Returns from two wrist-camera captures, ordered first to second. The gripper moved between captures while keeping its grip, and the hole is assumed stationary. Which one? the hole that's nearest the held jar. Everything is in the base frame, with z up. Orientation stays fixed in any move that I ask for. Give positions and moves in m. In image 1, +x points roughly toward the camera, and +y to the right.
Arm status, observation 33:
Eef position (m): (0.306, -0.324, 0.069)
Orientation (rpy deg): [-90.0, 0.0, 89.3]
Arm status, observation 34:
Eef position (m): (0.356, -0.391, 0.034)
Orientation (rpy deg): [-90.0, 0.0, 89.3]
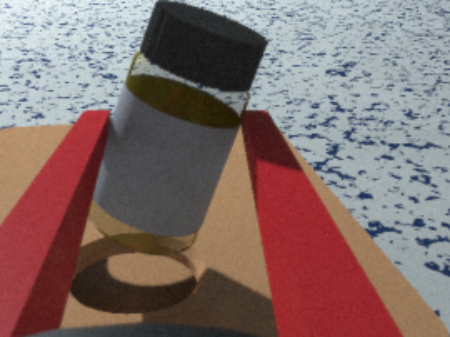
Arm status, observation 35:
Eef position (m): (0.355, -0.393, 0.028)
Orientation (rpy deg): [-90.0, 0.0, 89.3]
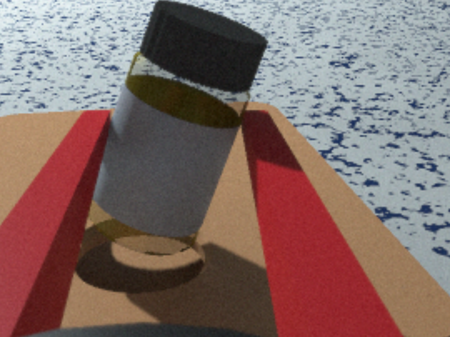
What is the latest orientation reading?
[-90.0, 0.0, 89.3]
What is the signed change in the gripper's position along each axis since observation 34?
(-0.001, -0.002, -0.006)
